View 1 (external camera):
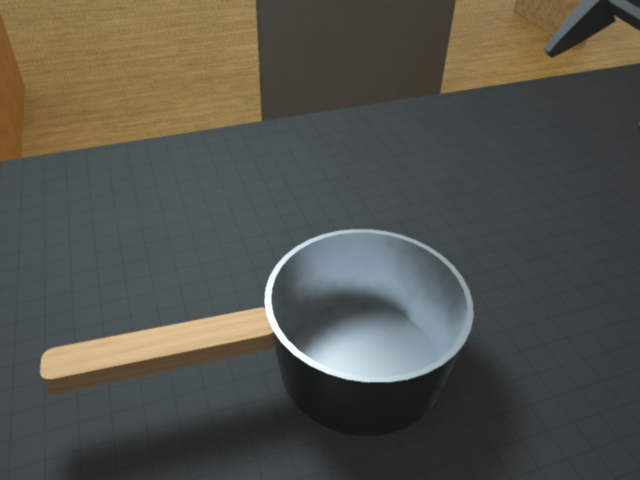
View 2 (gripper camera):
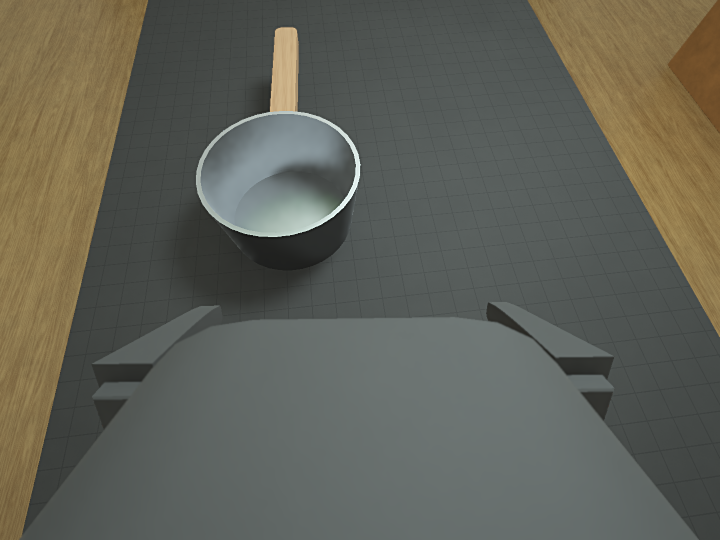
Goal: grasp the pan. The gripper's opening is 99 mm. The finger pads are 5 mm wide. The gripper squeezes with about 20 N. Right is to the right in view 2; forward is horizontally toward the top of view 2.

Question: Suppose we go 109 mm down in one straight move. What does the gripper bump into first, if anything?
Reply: Nothing
